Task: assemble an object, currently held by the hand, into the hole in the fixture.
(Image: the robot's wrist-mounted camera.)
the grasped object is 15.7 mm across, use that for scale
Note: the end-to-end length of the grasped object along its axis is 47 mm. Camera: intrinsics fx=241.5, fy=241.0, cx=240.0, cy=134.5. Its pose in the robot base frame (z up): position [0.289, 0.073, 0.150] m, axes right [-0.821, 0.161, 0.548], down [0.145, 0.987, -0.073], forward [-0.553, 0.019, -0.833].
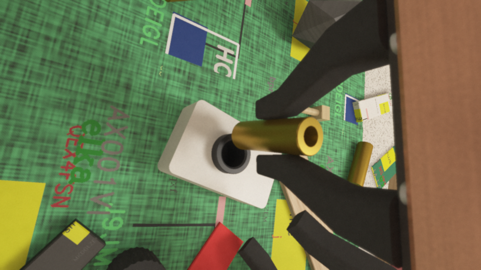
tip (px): (243, 135)
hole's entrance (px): (234, 153)
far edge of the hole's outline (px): (245, 152)
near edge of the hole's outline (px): (222, 154)
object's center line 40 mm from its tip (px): (297, 136)
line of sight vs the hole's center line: 32 degrees
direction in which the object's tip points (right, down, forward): [-0.55, -0.01, 0.84]
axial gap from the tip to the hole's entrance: 9.5 mm
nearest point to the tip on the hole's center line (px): (243, 153)
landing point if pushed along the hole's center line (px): (234, 136)
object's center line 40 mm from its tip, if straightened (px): (297, 128)

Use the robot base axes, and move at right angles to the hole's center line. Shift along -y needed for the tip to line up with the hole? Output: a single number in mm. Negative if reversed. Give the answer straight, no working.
-9.9

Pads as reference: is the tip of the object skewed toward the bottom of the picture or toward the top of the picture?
up

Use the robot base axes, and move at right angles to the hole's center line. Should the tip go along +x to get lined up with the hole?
yes

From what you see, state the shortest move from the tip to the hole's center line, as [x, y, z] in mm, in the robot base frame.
[2.0, 9.9, 0.0]

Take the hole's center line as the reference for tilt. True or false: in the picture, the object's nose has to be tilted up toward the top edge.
False

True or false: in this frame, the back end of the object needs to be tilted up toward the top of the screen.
True

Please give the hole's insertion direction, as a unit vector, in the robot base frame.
[0.00, 0.00, -1.00]

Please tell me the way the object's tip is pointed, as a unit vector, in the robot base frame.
[-0.01, -0.08, -1.00]
